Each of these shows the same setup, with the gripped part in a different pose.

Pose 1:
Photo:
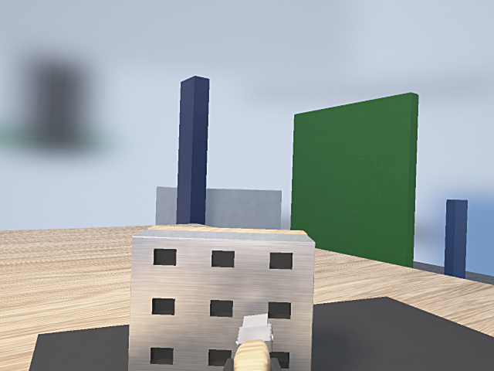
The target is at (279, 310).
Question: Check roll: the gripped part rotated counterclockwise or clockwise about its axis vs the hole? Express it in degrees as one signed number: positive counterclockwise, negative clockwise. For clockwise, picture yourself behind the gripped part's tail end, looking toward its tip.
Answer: 11
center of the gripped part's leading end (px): (257, 322)

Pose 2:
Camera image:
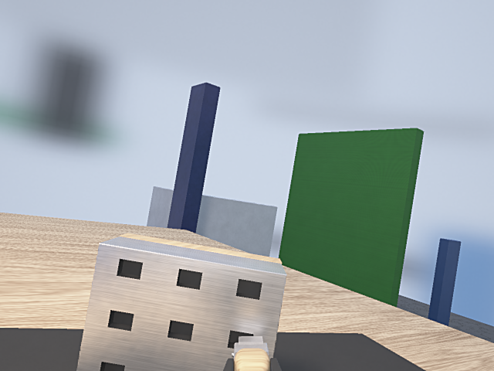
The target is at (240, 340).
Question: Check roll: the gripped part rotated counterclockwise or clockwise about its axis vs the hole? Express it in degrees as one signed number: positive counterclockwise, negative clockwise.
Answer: 10
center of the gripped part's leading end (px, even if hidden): (250, 344)

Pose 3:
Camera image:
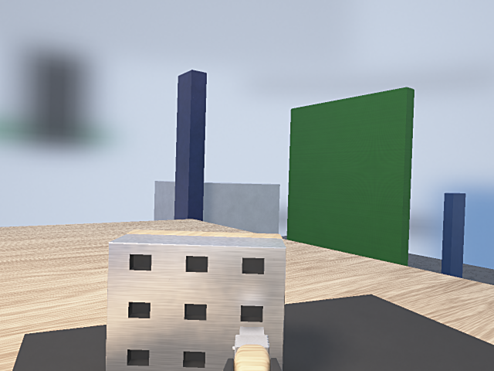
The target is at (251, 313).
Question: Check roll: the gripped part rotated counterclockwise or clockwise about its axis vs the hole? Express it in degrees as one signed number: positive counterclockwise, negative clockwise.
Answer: 1
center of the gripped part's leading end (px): (251, 334)

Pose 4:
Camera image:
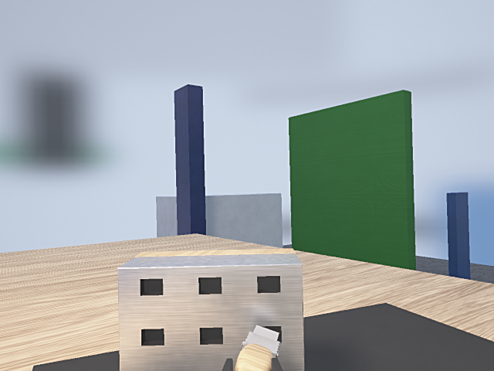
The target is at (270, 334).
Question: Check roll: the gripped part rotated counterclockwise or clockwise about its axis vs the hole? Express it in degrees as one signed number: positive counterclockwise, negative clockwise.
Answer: -17
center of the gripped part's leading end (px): (265, 336)

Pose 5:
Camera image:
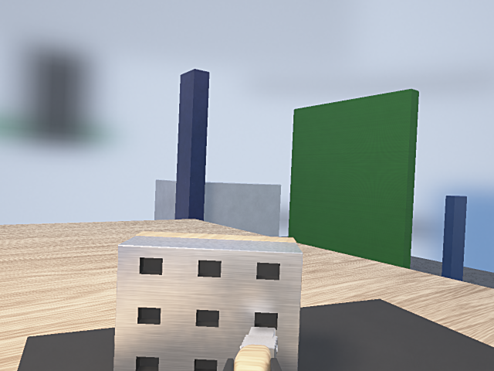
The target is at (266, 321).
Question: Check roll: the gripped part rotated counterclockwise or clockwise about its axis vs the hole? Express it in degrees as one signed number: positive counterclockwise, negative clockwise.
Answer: 3
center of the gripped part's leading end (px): (263, 335)

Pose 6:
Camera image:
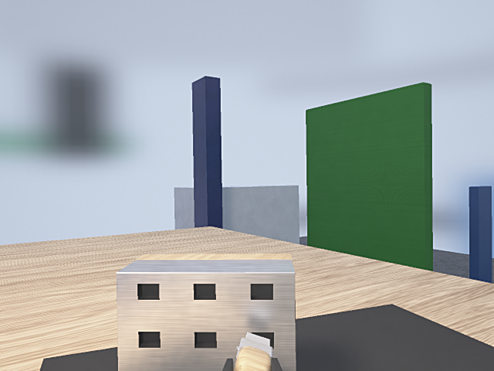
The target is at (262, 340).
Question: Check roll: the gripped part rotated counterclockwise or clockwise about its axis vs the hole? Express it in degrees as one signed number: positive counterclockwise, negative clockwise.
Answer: -17
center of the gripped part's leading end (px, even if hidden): (256, 343)
